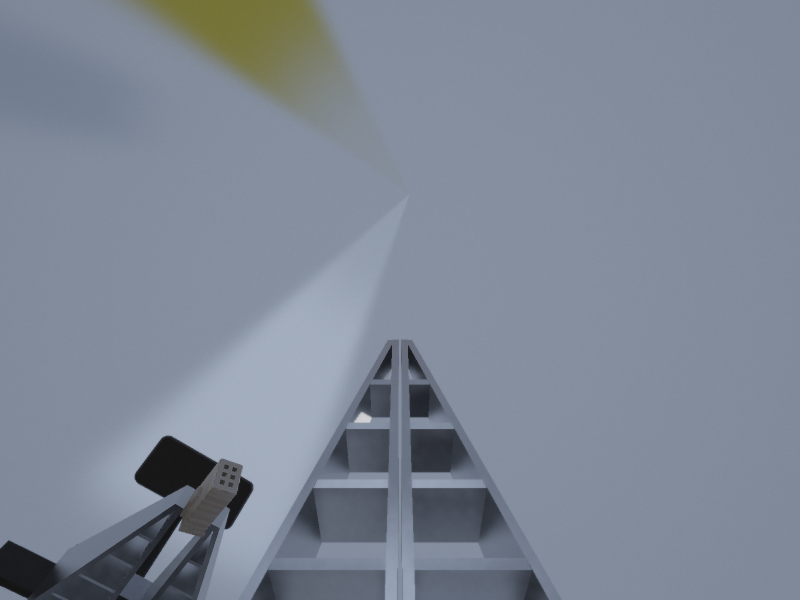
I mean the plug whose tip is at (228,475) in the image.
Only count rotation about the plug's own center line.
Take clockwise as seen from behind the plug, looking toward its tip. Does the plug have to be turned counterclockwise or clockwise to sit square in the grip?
counterclockwise

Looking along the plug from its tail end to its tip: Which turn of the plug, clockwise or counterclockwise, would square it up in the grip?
counterclockwise

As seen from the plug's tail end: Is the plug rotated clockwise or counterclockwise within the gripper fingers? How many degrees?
clockwise, 13 degrees

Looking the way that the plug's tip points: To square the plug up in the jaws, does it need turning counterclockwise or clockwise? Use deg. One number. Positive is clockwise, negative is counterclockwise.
-13
